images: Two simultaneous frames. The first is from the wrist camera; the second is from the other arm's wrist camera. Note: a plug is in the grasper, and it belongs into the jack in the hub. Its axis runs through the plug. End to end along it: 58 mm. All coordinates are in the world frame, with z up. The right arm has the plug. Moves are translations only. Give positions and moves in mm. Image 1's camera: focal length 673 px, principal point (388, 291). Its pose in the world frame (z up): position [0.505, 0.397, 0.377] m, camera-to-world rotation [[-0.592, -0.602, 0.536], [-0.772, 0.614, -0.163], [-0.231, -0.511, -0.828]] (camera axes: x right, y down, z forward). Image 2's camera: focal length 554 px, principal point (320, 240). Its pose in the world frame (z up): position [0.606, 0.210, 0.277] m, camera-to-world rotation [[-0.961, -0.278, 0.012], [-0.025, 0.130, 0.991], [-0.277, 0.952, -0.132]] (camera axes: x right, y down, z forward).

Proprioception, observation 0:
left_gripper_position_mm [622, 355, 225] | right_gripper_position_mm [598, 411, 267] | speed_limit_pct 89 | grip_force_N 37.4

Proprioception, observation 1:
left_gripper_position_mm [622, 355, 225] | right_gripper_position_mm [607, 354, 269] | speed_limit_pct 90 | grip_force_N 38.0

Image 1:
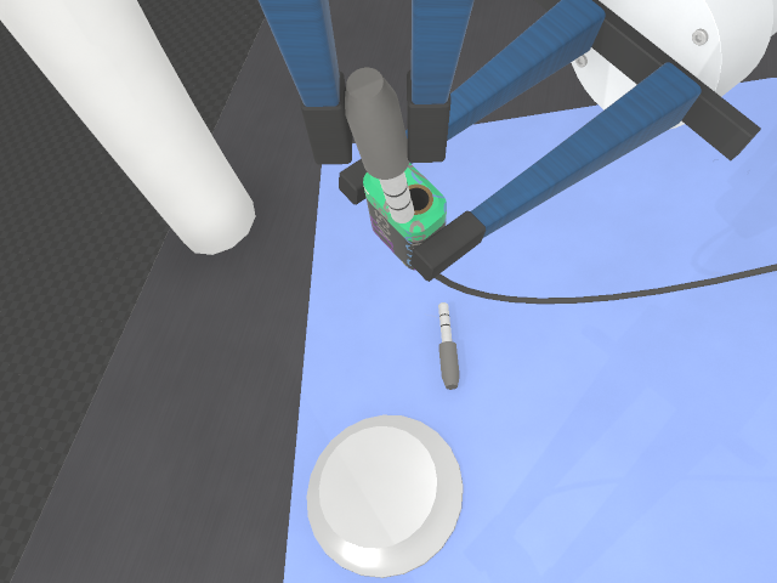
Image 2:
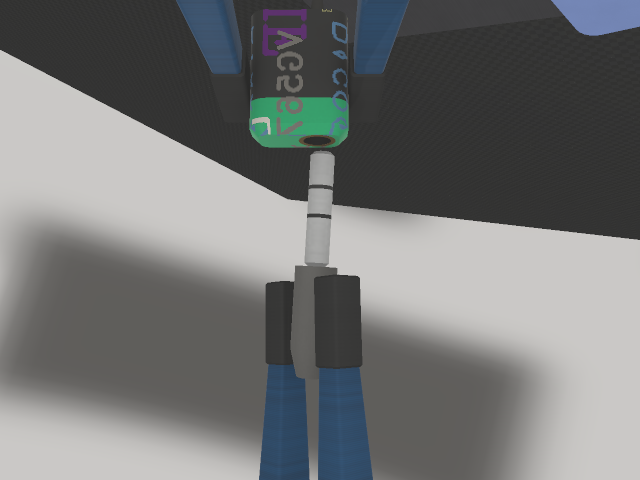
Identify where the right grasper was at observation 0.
[598, 411, 267]

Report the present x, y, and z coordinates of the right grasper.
[607, 354, 269]
